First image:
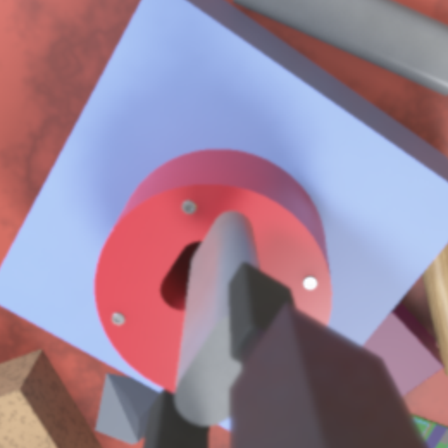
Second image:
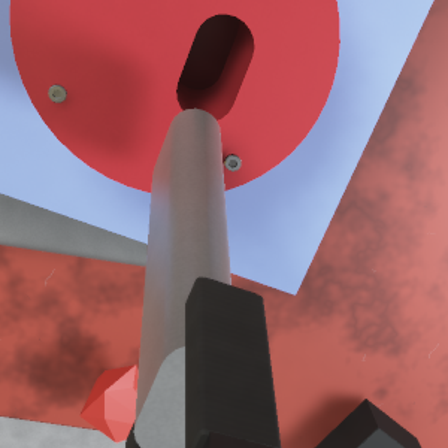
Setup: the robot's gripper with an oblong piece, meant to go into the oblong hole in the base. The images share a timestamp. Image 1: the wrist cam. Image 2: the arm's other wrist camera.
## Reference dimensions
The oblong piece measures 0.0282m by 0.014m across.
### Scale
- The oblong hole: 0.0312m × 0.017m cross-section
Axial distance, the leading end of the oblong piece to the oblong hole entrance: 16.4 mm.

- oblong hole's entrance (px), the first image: (191, 276)
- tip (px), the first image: (222, 248)
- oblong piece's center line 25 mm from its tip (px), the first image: (222, 267)
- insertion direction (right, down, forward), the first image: [0.03, -0.48, 0.88]
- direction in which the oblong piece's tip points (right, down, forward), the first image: [-0.05, -0.36, 0.93]
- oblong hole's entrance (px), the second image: (215, 69)
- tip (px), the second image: (186, 155)
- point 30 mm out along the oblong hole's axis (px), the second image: (223, 92)
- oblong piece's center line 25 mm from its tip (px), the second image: (186, 196)
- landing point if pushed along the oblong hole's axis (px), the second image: (183, 139)
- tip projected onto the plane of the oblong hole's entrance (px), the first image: (225, 231)
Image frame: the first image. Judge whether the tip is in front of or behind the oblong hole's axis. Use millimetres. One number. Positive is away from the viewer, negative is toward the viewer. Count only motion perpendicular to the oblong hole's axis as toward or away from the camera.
-20.7
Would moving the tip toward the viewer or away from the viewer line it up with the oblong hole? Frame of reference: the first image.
away
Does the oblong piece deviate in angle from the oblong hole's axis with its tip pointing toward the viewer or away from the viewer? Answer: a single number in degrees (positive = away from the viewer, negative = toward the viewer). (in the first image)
8
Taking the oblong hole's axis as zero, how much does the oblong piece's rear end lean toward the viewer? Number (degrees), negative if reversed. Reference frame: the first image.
8
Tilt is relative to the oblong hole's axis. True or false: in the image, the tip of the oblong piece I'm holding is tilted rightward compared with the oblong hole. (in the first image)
False
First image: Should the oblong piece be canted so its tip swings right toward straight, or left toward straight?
Right
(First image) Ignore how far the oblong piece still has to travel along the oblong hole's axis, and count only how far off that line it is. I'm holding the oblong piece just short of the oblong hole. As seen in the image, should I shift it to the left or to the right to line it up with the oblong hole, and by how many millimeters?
To the left, 8.4 mm
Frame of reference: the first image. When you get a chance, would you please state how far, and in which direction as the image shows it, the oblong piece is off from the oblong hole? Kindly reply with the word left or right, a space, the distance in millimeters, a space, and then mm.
right 8.4 mm
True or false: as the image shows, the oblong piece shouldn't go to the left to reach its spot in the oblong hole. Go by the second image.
True
